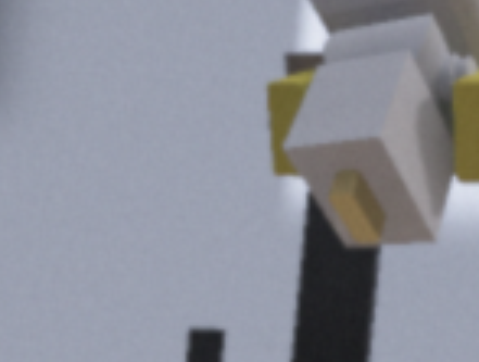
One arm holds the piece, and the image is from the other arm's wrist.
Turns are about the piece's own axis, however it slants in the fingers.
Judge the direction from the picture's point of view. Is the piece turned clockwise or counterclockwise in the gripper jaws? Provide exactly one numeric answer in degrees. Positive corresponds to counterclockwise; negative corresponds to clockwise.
10.3

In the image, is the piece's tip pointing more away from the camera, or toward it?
Toward
